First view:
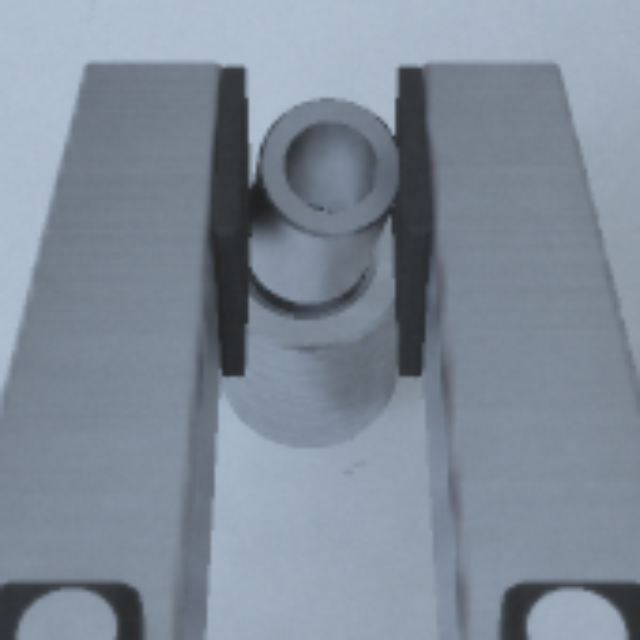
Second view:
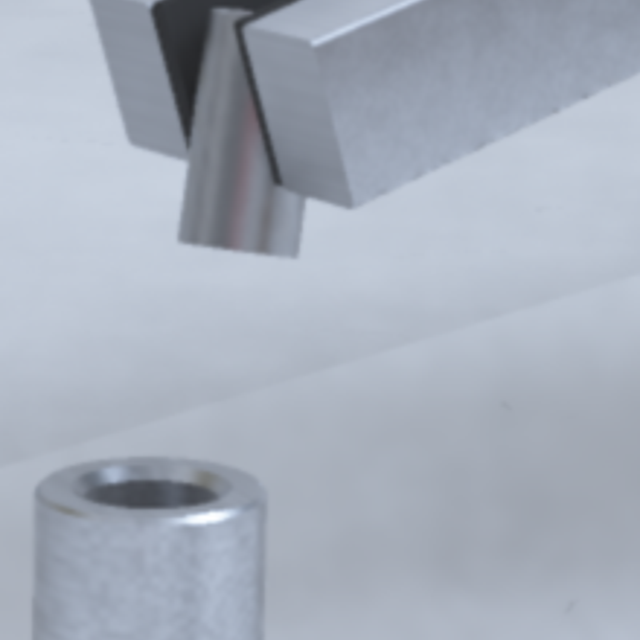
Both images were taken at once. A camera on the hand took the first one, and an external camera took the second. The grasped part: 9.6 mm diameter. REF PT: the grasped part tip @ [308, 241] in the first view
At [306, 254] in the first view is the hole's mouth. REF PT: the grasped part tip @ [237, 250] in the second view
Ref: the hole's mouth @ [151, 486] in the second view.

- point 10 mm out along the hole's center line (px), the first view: [305, 200]
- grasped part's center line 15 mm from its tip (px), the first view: [326, 182]
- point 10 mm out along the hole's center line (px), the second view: [153, 360]
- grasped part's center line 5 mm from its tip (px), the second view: [246, 186]
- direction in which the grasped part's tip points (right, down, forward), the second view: [-0.13, 0.99, -0.06]
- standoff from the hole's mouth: 17.8 mm
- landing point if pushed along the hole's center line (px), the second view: [232, 471]
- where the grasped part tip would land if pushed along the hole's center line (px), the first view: [309, 336]
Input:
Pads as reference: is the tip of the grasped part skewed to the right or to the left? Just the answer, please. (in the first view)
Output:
left
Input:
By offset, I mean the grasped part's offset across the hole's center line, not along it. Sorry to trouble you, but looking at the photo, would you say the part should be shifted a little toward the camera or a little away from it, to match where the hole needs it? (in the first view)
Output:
away
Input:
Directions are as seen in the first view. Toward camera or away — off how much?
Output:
7.8 mm toward the camera.
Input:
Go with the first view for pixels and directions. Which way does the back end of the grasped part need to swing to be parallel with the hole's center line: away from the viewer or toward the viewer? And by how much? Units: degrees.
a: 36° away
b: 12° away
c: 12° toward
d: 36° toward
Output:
b
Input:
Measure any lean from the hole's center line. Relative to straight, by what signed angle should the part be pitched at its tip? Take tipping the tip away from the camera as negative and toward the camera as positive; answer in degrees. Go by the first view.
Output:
+12°
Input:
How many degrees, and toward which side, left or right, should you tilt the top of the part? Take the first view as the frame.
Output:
5 degrees, left
